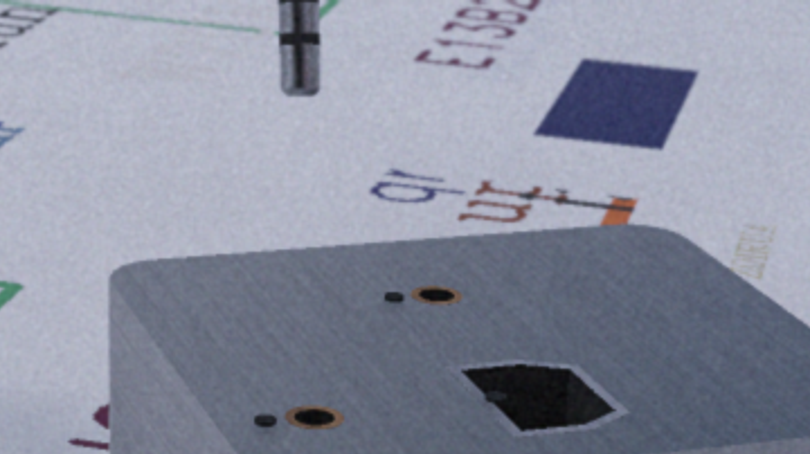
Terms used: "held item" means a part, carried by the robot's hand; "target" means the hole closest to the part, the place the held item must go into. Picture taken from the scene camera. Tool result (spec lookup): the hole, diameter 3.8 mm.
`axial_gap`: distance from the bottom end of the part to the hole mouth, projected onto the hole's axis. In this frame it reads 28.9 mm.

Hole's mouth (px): x=314, y=417
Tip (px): x=300, y=95
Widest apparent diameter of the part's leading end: 28 px
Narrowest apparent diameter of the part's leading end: 2 px
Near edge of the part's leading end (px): x=300, y=94
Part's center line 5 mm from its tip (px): x=299, y=36
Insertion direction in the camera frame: [-0.05, 0.88, 0.47]
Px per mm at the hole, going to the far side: 4.4
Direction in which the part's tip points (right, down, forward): [0.02, 0.99, 0.14]
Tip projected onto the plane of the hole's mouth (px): x=289, y=405
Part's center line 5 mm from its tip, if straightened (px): x=303, y=38
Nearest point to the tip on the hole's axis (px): x=327, y=105
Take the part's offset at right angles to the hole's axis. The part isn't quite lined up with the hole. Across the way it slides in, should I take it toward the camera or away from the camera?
toward
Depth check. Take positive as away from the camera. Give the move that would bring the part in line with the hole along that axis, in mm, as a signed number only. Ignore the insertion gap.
-2.6
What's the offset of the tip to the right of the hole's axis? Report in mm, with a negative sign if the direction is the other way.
-2.3
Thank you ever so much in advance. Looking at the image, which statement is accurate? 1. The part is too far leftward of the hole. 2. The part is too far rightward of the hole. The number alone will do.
1
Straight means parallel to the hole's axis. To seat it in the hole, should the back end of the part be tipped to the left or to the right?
right
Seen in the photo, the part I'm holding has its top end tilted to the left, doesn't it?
Yes
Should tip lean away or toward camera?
away
